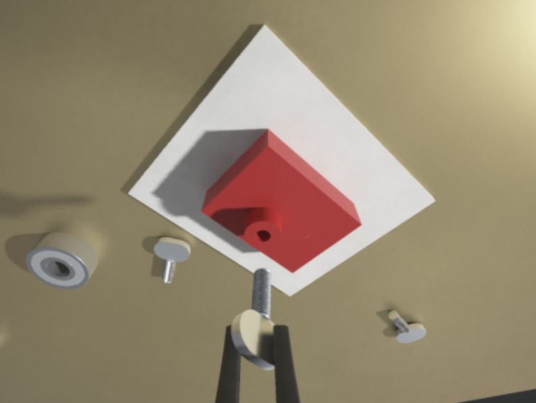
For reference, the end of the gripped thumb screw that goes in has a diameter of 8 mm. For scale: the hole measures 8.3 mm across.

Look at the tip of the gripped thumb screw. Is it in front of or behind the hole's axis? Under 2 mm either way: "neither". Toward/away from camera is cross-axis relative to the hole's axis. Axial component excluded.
In front
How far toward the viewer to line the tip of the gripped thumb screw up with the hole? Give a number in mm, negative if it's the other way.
-4
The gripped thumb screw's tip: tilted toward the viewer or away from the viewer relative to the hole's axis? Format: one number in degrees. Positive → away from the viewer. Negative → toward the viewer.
0
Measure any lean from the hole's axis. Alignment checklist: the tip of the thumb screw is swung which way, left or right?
right
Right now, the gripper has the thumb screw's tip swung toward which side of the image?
Right
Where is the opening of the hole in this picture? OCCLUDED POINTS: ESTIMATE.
[263, 236]
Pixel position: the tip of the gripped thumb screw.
[262, 273]
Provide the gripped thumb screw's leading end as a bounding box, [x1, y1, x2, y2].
[254, 267, 270, 279]
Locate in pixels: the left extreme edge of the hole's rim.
[255, 235]
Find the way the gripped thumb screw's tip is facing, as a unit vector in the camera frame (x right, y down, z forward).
[0.05, -0.58, 0.82]
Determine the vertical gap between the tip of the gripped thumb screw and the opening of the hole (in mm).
30 mm
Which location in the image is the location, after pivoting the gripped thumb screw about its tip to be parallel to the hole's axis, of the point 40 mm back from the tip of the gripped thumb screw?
[261, 359]
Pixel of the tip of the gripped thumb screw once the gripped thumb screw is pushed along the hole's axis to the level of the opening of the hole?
[262, 230]
